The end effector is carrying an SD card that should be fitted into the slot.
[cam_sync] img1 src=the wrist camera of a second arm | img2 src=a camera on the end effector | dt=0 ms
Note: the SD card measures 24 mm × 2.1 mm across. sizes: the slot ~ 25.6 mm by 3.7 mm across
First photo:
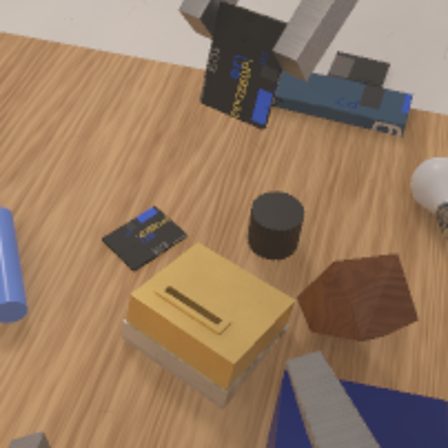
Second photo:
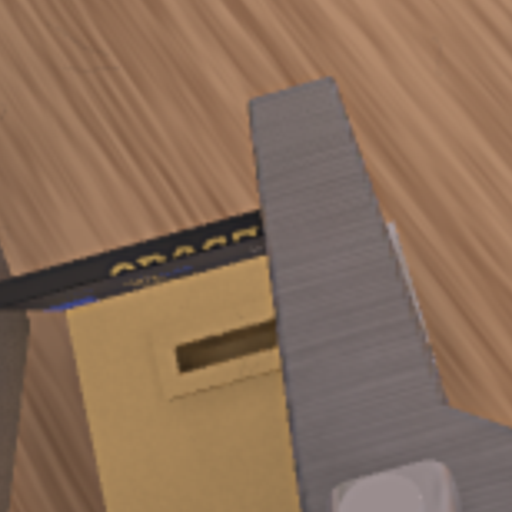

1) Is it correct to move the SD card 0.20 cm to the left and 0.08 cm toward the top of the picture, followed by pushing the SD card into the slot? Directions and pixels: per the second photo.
No. Swing the SD card's tail end 4° to the left and 6° toward the top of the picture, pivoting on its leading end. Then make that move, and push it straight in.
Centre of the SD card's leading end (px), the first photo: (232, 115)
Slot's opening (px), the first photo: (193, 304)
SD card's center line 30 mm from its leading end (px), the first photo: (254, 19)
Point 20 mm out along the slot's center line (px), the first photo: (201, 266)
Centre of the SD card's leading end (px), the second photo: (175, 268)
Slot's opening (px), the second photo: (261, 336)
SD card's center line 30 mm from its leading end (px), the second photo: (135, 258)
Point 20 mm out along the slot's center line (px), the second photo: (242, 322)
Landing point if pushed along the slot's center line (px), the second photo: (275, 342)
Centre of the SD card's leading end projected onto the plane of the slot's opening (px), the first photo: (191, 300)
